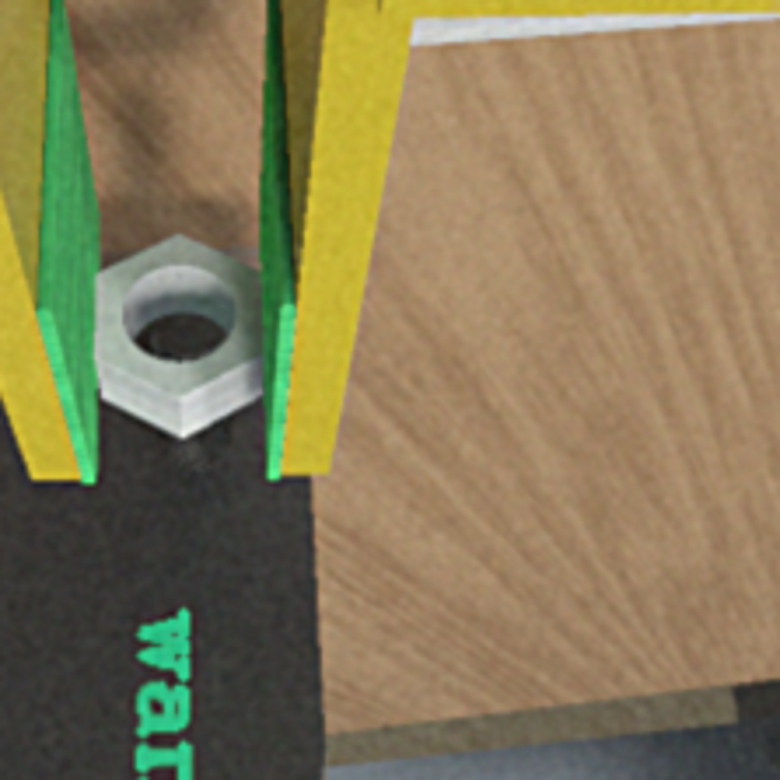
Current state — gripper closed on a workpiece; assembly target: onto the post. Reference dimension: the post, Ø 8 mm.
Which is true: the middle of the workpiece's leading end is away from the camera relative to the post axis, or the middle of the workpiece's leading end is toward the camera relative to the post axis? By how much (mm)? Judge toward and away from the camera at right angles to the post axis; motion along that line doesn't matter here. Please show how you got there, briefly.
Leading end at (182, 358), post at (190, 318)
Gap along the axis ≈ 8.4 mm
Pushed straight on, it lands at (185, 403)
Its miss has a component of 84.3 px toward the camera
Scale that way ≈ 9.94 px/mm
Offset = 84.3 / 9.94 = 8.5 mm
=> 8.5 mm toward

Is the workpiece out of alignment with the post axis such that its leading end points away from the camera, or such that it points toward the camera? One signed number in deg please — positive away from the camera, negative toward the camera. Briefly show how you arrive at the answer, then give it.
If it were straight, the workpiece would be seen about 28° from end-on
It's seen about 30° from end-on
Its tail end leans 30 - 28 = 2° away from the camera, so its leading end points toward the camera
=> -2

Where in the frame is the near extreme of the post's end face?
(192, 355)

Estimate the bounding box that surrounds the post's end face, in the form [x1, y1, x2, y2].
[148, 282, 232, 355]

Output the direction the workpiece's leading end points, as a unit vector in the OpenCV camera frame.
[0.00, 0.43, 0.90]

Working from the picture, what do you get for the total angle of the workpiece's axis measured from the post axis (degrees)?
2
